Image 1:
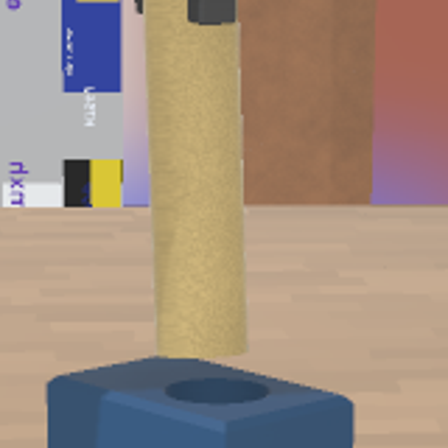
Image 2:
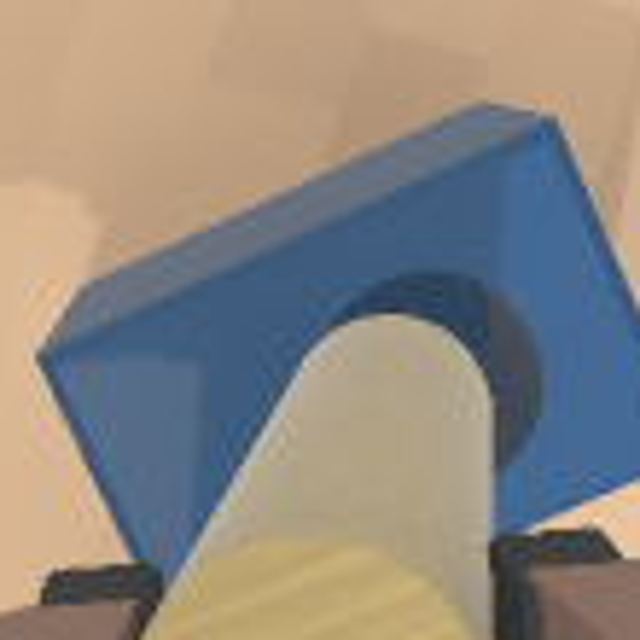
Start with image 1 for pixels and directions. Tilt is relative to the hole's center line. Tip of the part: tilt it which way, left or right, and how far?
2° to the left

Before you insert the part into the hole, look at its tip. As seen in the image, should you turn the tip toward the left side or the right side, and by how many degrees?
The left side, 2 degrees

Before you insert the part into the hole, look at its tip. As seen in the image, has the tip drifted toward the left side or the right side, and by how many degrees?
The right side, 2 degrees

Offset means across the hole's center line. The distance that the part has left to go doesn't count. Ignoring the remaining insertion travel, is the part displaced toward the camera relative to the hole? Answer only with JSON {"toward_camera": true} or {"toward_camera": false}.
{"toward_camera": false}

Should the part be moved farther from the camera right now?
No

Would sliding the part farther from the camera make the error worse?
Yes

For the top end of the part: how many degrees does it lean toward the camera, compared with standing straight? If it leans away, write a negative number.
-6°

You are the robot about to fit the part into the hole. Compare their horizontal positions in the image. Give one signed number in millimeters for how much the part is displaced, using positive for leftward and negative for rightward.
+3 mm

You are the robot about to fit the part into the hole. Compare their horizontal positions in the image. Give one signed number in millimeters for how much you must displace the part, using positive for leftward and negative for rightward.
-3 mm

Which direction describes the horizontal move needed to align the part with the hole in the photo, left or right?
Right
